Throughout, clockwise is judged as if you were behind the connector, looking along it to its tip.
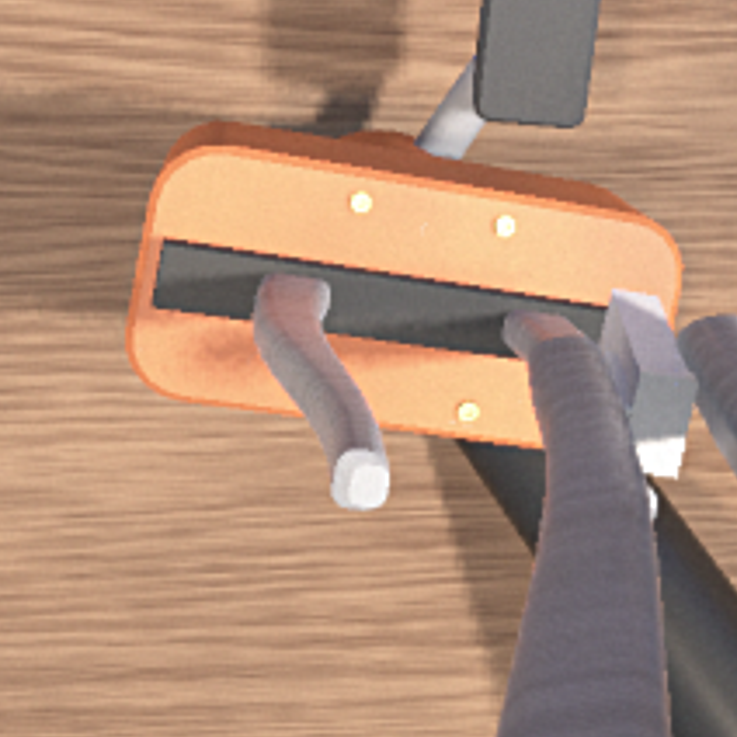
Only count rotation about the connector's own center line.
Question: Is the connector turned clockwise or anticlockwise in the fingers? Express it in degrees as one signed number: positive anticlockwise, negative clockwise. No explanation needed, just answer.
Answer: -18
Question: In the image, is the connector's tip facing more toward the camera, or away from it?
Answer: away
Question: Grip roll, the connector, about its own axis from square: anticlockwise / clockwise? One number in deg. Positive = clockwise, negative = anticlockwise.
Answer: 18
